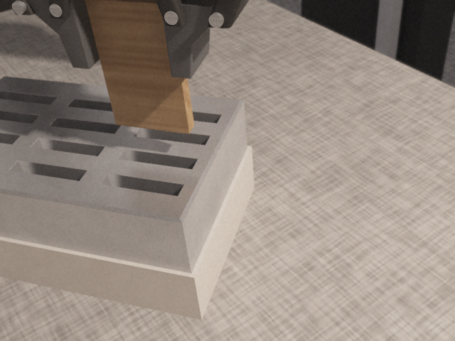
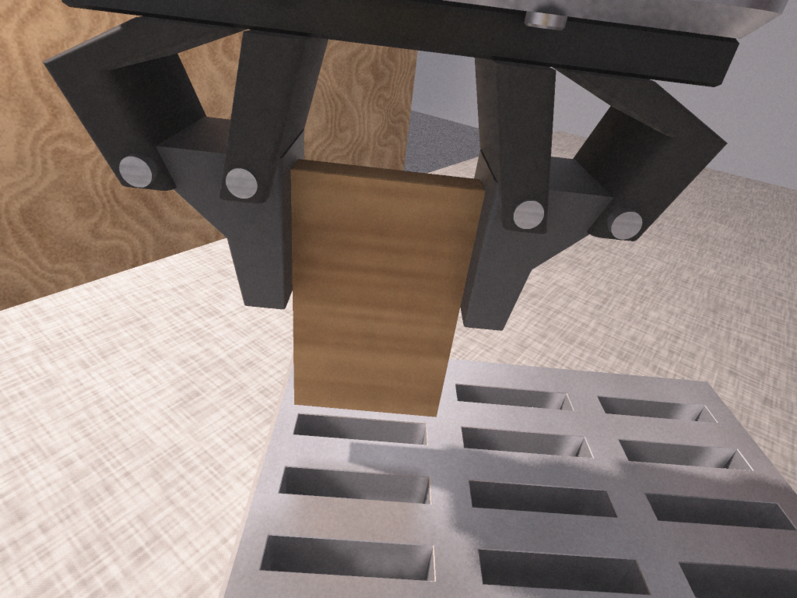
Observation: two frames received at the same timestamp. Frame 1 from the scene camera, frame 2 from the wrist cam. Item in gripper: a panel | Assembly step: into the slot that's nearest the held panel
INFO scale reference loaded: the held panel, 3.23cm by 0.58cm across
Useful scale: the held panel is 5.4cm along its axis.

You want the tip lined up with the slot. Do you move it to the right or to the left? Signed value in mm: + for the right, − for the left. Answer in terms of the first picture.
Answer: -2
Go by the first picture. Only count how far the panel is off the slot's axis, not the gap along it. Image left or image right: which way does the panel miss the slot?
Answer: Image right
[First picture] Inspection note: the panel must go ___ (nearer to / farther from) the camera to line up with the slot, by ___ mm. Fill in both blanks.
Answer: Nearer to, 4 mm
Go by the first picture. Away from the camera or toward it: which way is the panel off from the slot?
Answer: away
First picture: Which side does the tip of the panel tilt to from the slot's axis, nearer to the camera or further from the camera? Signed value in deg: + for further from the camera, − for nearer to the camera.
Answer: 0.0
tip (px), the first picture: (154, 125)
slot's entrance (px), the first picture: (157, 158)
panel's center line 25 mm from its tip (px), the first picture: (144, 71)
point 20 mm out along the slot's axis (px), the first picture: (149, 119)
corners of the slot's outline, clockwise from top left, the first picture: (124, 149), (197, 158), (192, 169), (117, 158)
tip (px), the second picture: (366, 402)
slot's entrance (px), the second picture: (361, 428)
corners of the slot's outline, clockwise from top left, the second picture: (298, 413), (426, 423), (427, 444), (293, 434)
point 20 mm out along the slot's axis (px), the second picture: (367, 369)
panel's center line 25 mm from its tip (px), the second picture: (375, 314)
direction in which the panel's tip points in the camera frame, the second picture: [-0.11, 0.84, 0.54]
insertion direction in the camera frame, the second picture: [-0.11, 0.84, 0.54]
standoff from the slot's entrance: 14 mm
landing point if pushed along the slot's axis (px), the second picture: (362, 442)
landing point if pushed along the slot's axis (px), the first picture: (160, 152)
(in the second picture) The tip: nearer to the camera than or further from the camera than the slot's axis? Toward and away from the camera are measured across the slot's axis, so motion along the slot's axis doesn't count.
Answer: nearer
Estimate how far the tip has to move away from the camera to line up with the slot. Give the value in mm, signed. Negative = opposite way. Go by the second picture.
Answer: 4
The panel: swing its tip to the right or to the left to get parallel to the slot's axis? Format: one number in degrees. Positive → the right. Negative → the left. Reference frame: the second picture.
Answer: 0.0
